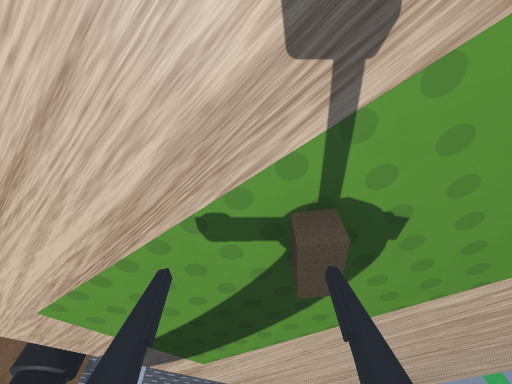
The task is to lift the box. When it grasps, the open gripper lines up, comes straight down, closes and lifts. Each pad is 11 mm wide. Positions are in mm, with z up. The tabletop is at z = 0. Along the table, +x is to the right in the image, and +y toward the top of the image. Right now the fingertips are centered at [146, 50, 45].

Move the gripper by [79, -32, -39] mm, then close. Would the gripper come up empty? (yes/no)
no

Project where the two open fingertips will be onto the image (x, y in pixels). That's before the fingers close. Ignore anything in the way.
[287, 249] and [398, 248]

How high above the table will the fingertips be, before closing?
6 mm
